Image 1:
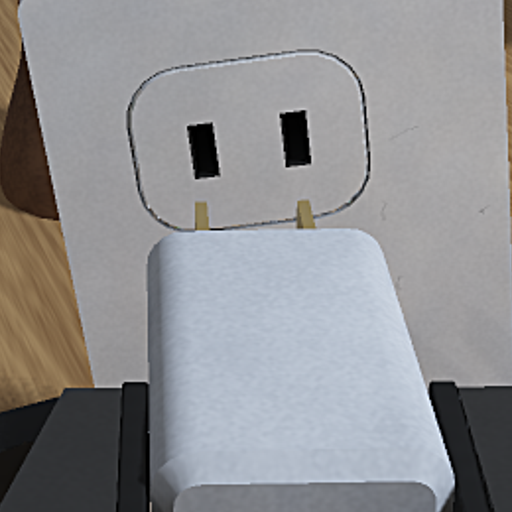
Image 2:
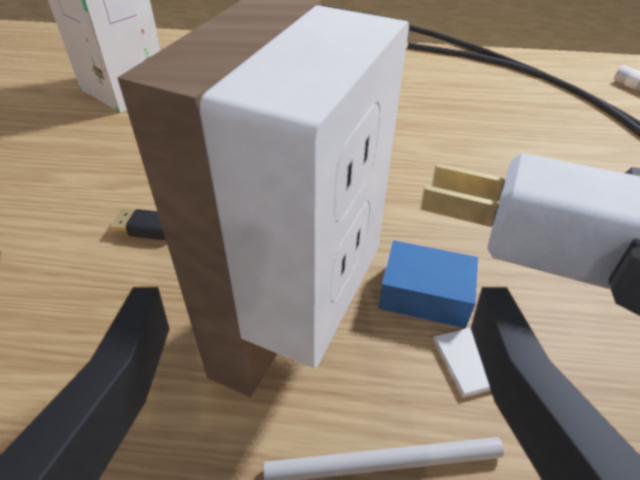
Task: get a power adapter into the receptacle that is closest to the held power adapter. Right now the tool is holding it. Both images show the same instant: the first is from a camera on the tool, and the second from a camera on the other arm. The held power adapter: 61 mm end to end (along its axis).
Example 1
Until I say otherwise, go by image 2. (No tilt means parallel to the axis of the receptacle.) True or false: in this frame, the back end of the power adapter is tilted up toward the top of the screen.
True
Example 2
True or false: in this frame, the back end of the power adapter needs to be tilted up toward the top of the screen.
False
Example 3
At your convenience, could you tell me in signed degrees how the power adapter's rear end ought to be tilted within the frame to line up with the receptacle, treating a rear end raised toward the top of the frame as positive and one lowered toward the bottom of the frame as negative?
-2°
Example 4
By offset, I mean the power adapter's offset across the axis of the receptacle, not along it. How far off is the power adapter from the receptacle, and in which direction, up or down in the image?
1.2 mm down
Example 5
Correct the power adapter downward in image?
No
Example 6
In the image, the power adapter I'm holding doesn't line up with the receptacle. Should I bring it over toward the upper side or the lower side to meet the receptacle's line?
upper
